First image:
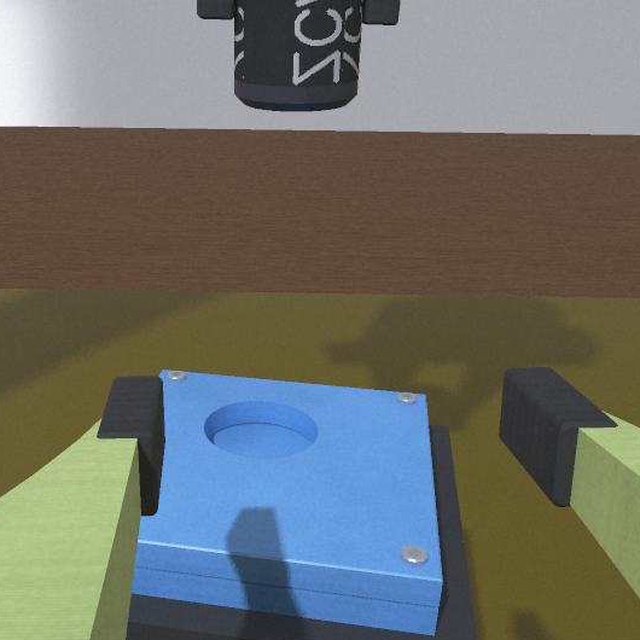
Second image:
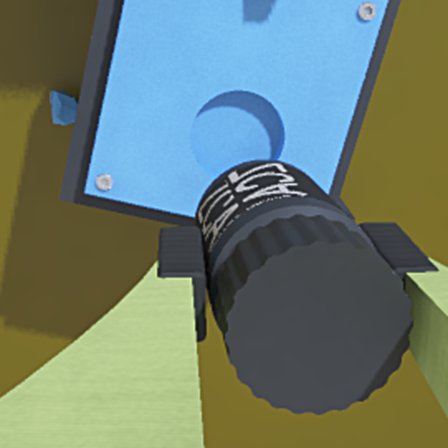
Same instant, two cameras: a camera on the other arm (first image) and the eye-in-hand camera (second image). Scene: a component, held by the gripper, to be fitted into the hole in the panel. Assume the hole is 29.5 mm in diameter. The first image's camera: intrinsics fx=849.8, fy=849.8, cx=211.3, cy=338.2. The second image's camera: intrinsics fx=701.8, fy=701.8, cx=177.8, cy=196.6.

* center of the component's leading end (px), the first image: (295, 102)
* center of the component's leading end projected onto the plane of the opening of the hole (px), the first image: (278, 427)

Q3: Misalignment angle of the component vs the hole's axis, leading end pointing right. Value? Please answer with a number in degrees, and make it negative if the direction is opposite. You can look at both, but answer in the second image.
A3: -1.4
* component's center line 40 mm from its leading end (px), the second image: (306, 306)
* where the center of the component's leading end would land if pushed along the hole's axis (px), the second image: (222, 139)
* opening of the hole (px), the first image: (260, 428)
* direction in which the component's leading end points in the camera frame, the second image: [-0.05, -0.27, 0.96]
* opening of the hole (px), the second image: (237, 137)
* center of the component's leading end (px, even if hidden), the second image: (259, 222)
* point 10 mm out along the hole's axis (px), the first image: (262, 393)

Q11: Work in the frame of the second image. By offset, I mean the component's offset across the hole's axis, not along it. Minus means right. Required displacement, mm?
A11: -5 mm

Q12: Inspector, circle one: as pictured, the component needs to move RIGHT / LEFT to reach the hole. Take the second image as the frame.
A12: Right
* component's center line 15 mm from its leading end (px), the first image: (297, 29)

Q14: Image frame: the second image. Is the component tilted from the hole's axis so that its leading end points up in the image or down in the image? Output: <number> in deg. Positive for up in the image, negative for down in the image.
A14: -0.8
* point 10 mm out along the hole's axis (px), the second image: (241, 144)

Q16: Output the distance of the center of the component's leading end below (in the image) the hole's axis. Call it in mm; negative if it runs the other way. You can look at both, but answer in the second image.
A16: 0

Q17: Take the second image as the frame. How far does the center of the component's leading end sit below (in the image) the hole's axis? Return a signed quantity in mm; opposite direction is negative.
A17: 0
